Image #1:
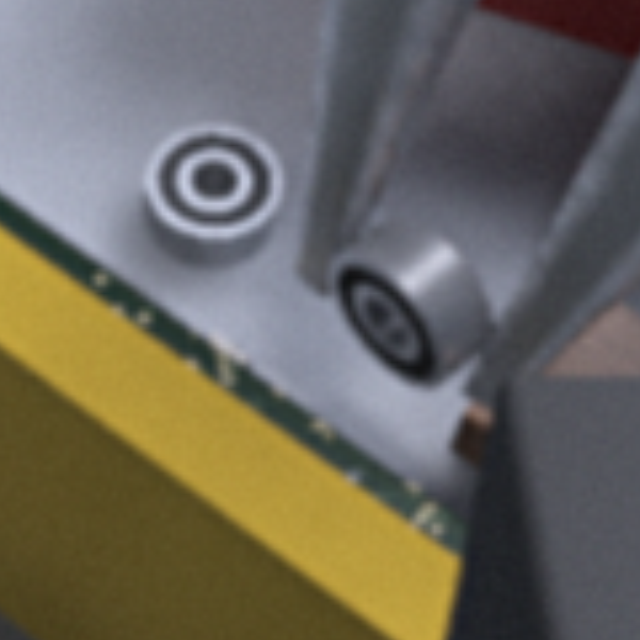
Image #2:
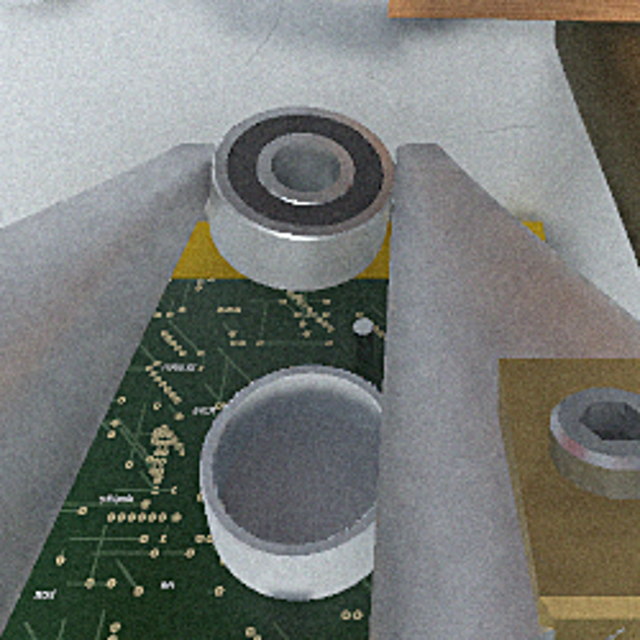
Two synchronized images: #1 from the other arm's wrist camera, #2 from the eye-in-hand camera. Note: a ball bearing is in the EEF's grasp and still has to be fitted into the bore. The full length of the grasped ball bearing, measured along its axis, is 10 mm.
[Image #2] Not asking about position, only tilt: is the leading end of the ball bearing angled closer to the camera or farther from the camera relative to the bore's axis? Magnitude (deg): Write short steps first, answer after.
If it were straight, the ball bearing would be seen about 45° from end-on
It's seen about 42° from end-on
Its tail end leans 45 - 42 = 3° closer to the camera, so its leading end points farther from the camera
Answer: Farther, 3°

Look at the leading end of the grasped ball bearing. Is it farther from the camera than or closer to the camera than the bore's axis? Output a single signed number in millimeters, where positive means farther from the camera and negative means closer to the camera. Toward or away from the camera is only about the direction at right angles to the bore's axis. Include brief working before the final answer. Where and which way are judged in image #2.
Image #2: leading end at (298, 218), bore at (303, 452)
Image #1: leading end at (385, 323), bore at (263, 418)
Let g be the gap along the axis, d the offset away from image #2's camera, and s the offset to the right in image #2
s ≈ 2.7 mm
In image #2 it looks 29.3 mm out along the axis: 0.53 g + 0.85 d - 0.02 s = 29.3
In image #1 it looks 22.2 mm out along the axis: 0.91 g - 0.4 d + 0.03 s = 22.2
Solving: g = 31.0 mm, d = 15.2 mm
Answer: +15.2

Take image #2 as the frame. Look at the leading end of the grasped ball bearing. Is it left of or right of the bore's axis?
Right
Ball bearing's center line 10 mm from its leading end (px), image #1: (434, 284)
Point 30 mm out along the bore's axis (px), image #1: (398, 271)
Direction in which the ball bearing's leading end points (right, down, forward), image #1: [-0.76, 0.59, -0.26]
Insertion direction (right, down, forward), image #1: [-0.64, 0.68, -0.34]
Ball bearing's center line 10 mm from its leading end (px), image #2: (306, 166)
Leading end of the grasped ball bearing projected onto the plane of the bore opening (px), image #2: (312, 358)
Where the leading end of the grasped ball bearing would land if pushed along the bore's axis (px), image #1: (254, 468)

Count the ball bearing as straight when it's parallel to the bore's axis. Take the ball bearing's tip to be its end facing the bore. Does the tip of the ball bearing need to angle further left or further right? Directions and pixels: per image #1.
Further right

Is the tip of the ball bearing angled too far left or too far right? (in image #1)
Too far left
